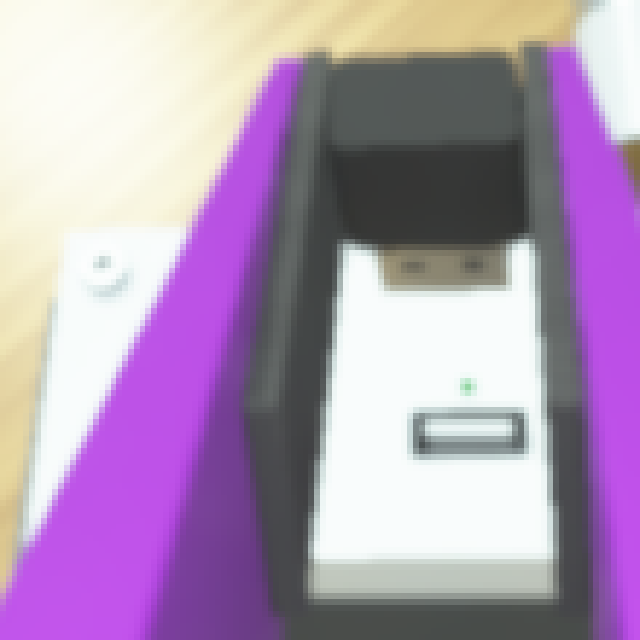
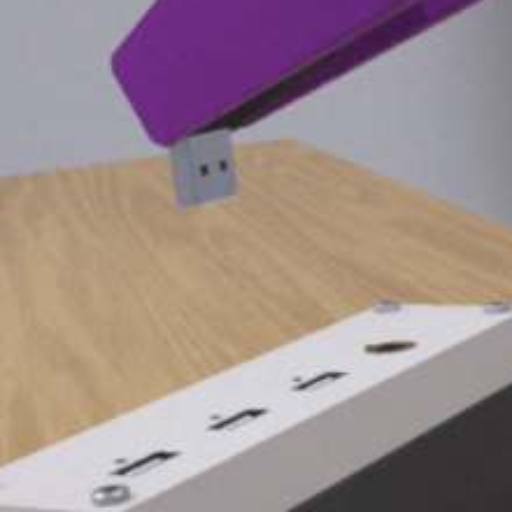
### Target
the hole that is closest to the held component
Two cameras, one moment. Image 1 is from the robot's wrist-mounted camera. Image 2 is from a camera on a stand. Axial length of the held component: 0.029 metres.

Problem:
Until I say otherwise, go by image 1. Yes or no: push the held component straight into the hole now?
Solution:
Yes. It's lined up and straight, so push it straight in.

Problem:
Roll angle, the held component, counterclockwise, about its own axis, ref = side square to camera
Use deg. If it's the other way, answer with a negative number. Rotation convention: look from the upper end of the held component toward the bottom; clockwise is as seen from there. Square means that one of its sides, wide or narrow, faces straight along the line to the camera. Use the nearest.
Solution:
-6
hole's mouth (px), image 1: (468, 433)
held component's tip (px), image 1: (446, 271)
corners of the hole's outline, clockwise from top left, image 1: (412, 412), (524, 410), (527, 455), (412, 456)
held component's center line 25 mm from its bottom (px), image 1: (426, 127)
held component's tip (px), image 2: (208, 201)
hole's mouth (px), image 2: (238, 419)
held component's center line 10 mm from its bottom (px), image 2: (199, 143)
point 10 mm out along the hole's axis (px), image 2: (231, 364)
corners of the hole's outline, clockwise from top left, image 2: (206, 429), (248, 409), (270, 410), (229, 430)
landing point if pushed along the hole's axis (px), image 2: (238, 419)
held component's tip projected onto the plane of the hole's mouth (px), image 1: (469, 433)
